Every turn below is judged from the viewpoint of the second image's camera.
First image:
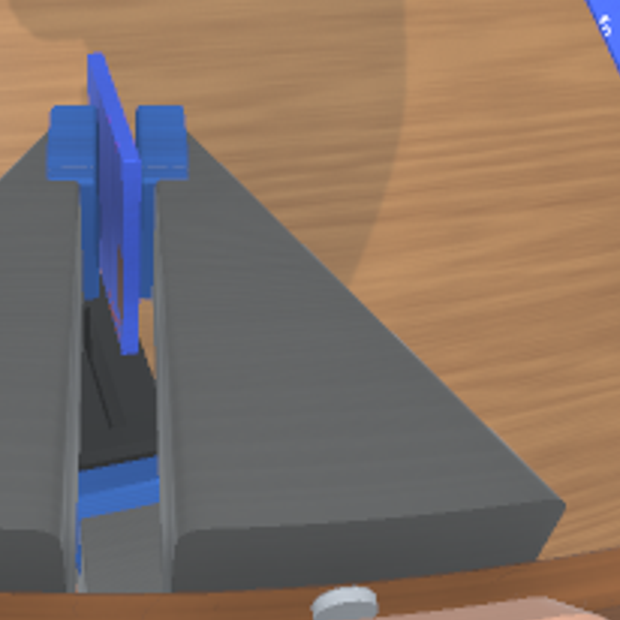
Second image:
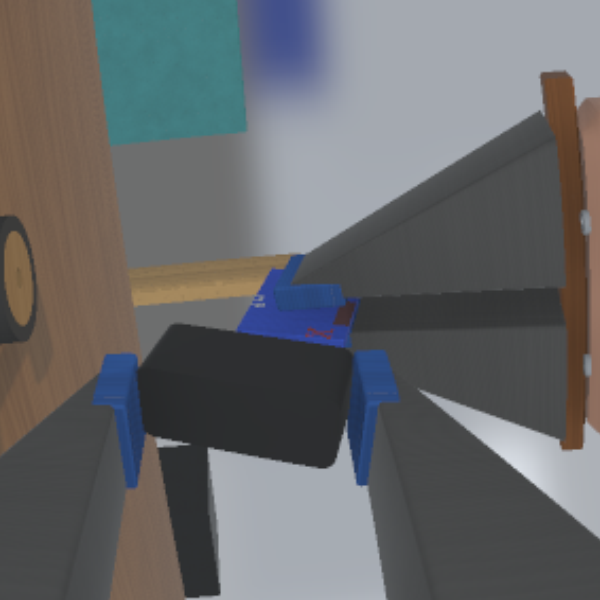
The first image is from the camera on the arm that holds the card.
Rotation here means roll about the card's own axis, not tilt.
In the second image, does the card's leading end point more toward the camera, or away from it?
Toward
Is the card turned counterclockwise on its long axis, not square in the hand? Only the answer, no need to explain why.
No
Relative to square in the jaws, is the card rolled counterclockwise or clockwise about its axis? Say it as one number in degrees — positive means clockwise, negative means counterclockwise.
11
